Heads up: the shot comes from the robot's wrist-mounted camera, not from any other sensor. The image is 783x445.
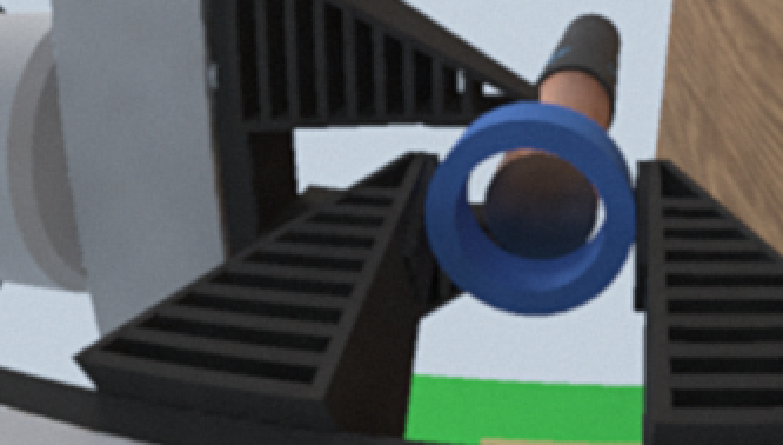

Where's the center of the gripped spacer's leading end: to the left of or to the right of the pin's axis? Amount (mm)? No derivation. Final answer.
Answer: Left, 1.0 mm

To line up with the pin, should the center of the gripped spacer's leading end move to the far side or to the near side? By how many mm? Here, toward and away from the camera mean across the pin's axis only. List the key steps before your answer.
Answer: Leading end at (537, 196), pin at (540, 208)
Gap along the axis ≈ 2.2 mm
Pushed straight on, it lands at (539, 191)
Its miss has a component of 16.3 px to the near side
Scale that way ≈ 6.51 px/mm
Offset = 16.3 / 6.51 = 2.5 mm
Final answer: Far side, 2.5 mm
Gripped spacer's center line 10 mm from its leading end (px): (529, 222)
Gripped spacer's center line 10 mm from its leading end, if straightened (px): (529, 221)
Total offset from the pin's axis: 2.7 mm
